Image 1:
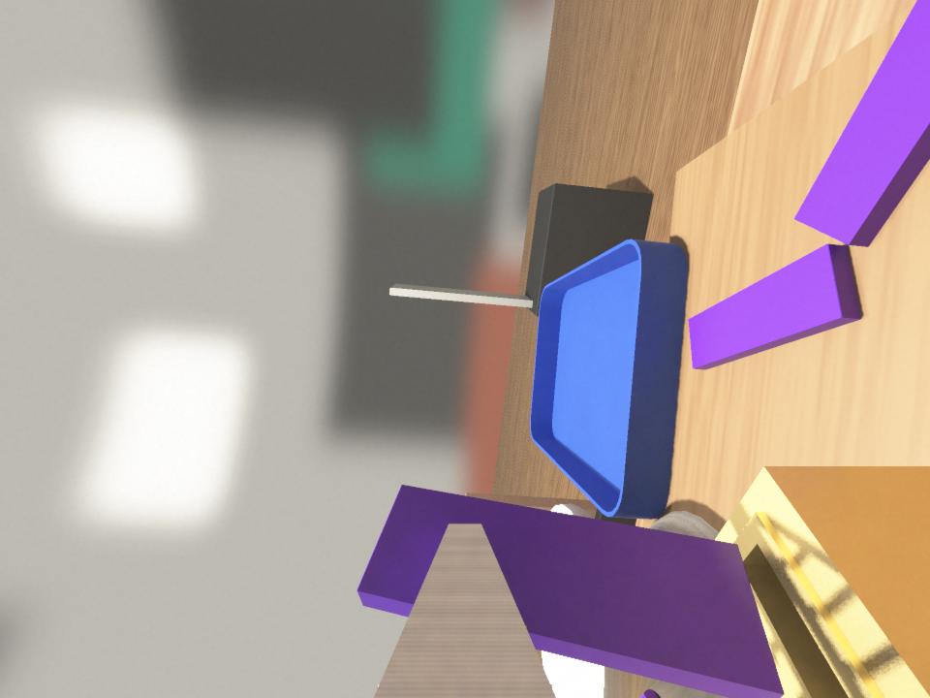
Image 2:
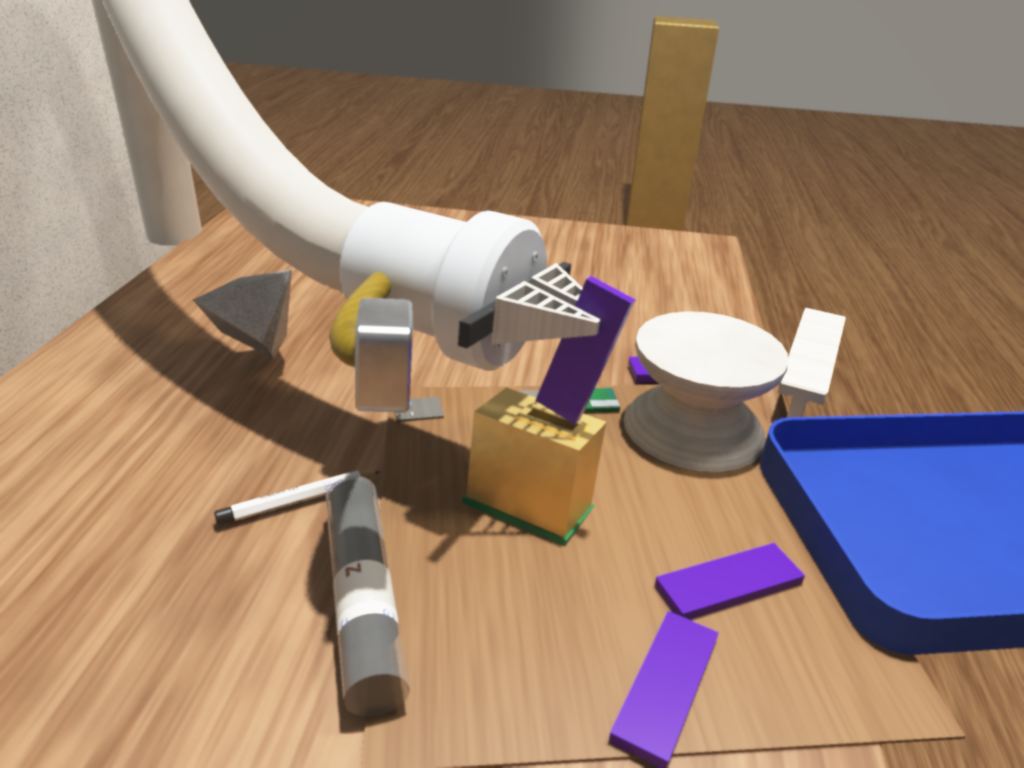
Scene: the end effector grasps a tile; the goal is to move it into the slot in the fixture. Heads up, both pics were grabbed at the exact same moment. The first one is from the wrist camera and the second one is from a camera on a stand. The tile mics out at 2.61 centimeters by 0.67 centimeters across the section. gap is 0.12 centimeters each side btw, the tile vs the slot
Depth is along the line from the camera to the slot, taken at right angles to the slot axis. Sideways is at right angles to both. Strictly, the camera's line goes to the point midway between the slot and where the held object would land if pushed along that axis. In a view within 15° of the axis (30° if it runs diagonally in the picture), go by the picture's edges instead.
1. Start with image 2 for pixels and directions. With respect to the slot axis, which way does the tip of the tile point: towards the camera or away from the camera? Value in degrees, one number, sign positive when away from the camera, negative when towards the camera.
2

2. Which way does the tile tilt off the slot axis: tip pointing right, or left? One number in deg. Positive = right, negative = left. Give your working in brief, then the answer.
Tip at (557, 410)
50 mm back along its center line: (591, 334)
If it were straight, that would be at (569, 327)
The difference has a component of 22.5 px right
At about 1.94 px/mm, that's 22.5 / 1.94 = 11.6 mm
Its rear end leans asin(11.6 / 50) = 13° that way, so its tip points left
=> -13

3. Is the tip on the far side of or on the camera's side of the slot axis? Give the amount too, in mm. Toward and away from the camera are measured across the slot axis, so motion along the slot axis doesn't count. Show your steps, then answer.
Image 2: tip at (557, 410), slot at (552, 419)
Image 1: tip at (752, 617), slot at (790, 629)
Let g be the gap along the axis, d the offset away from image 2's camera, and s the offset to the right in image 2
s ≈ 2.0 mm
In image 2 it looks 4.9 mm out along the axis: 0.87 g + 0.49 d = 4.9
In image 1 it looks -1.9 mm across the axis (down is positive): 0.66 d - 0.75 s = -1.9
Solving: g = 6.0 mm, d = -0.6 mm
=> Camera's side, 0.6 mm
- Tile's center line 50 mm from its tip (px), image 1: (496, 563)
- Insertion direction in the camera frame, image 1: [1.00, 0.00, 0.00]
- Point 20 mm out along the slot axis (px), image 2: (557, 387)
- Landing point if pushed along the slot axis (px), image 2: (555, 420)
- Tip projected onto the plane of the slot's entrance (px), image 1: (783, 617)

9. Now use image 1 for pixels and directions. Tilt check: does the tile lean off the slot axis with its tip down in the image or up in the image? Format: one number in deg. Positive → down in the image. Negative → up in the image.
11
